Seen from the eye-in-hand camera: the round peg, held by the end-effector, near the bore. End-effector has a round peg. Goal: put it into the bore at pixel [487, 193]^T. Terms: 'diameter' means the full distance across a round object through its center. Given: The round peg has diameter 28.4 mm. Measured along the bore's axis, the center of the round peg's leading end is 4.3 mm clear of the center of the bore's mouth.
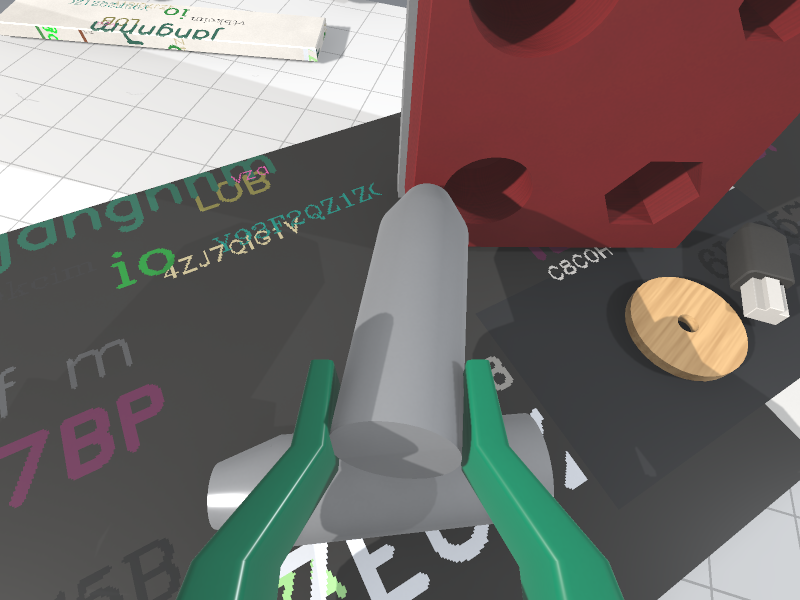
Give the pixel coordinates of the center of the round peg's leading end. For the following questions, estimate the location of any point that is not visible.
(427, 204)
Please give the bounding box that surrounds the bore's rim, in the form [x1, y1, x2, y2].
[442, 157, 533, 223]
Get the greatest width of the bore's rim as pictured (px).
93
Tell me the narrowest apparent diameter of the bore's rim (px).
64
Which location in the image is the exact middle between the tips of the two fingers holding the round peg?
(400, 381)
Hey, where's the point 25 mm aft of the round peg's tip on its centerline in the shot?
(421, 253)
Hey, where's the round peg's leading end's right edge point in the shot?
(451, 201)
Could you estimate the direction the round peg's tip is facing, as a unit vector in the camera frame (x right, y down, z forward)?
[0.12, -0.74, 0.66]
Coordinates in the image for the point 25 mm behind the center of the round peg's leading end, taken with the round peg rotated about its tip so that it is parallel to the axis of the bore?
(432, 263)
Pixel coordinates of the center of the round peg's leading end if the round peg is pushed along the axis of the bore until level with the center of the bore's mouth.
(426, 195)
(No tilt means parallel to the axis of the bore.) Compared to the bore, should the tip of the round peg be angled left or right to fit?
Left.
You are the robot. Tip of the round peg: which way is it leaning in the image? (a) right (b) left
a
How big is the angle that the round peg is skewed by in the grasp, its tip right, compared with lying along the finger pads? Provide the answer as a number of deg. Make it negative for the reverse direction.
7
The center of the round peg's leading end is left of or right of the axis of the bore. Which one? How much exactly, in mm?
20.6 mm left
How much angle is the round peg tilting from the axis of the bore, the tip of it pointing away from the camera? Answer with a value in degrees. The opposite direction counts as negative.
11
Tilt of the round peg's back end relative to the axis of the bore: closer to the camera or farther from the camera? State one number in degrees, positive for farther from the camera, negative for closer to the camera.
-11
